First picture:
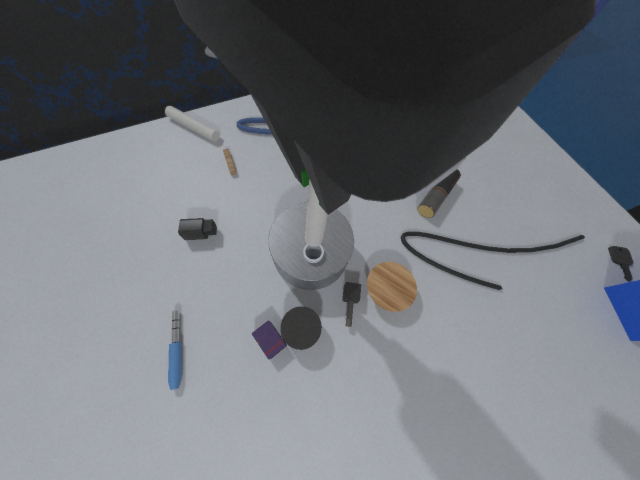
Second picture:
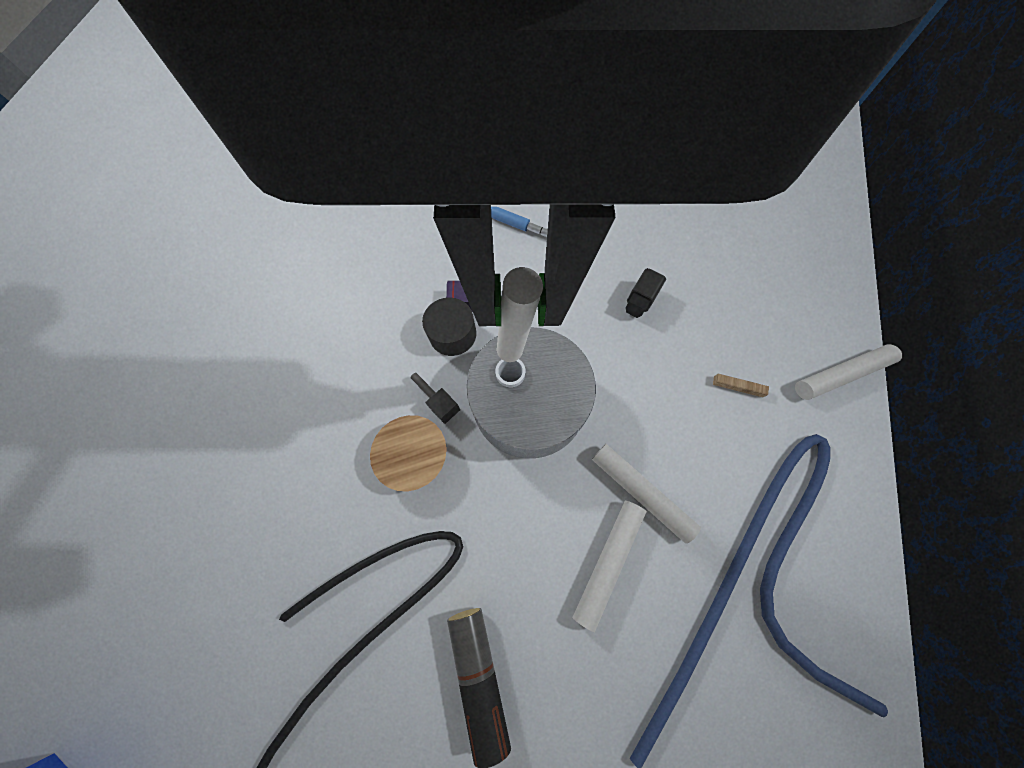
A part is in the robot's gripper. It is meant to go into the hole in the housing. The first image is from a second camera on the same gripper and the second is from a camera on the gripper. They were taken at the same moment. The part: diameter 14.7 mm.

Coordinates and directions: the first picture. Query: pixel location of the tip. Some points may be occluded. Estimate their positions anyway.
(313, 238)

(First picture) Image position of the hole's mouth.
(313, 251)

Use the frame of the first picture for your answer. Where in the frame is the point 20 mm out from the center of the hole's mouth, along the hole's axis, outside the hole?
(314, 243)

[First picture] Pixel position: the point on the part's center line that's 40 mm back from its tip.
(317, 208)

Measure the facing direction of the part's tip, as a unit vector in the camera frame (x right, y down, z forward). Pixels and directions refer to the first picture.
[-0.09, 0.51, 0.86]

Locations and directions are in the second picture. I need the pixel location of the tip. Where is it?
(509, 349)

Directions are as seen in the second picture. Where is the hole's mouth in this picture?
(510, 370)

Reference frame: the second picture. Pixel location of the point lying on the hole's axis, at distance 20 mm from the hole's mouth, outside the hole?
(510, 358)

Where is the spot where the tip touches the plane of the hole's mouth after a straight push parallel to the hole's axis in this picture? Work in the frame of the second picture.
(510, 369)

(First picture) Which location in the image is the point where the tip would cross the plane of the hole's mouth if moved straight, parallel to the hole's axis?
(312, 252)

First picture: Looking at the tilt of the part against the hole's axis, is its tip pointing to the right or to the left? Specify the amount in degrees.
Left, 2°

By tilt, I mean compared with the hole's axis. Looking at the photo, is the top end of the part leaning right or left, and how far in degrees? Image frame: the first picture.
Right, 2°

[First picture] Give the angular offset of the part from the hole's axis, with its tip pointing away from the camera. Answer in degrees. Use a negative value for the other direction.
-8

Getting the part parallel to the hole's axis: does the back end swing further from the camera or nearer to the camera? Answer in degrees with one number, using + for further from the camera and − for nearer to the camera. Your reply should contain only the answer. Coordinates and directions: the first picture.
-8

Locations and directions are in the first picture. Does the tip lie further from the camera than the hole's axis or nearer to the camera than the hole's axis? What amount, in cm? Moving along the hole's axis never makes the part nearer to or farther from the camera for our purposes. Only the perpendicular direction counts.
0.0 cm

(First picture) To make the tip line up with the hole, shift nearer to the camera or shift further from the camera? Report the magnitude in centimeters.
0.0 cm
